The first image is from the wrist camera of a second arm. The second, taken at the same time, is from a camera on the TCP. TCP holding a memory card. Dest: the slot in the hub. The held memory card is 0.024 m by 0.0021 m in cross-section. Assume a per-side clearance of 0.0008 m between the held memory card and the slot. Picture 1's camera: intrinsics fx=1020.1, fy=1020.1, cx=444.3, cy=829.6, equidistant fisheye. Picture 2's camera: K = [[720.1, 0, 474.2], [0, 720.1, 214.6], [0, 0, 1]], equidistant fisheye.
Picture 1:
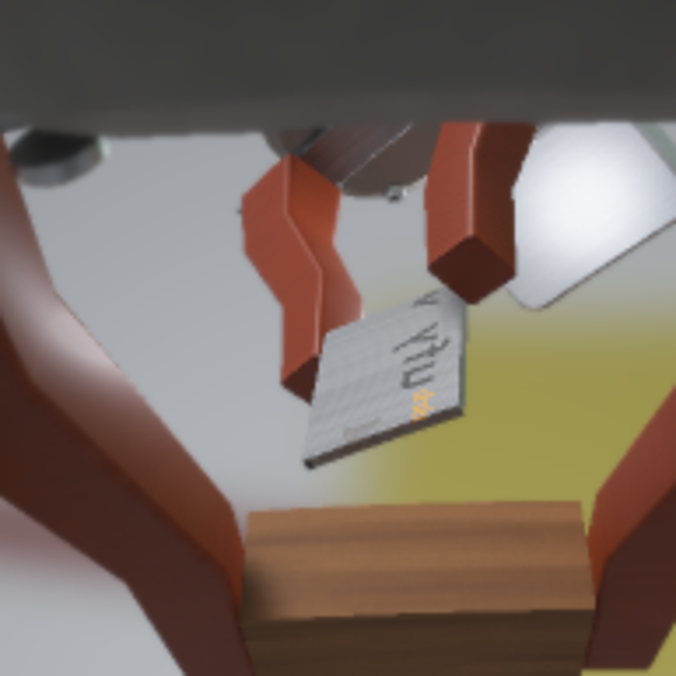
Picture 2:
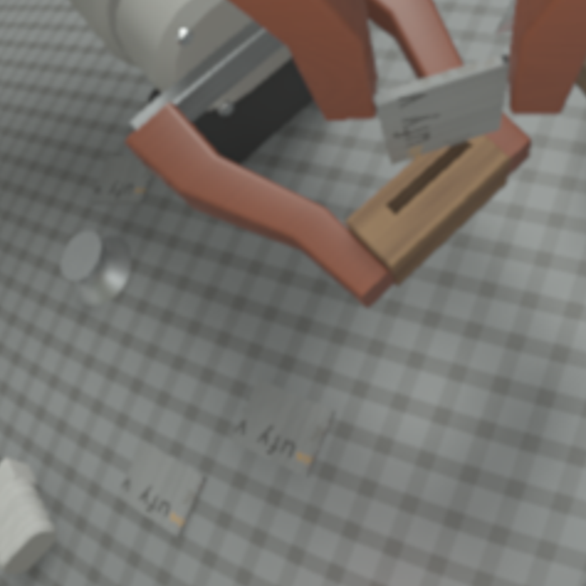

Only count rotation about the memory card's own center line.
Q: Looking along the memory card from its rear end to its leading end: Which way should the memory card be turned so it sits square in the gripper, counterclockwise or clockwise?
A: clockwise

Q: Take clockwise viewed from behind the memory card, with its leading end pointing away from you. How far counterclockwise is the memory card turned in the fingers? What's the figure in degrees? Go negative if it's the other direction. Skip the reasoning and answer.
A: 17.3

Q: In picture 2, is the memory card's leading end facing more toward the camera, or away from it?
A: away
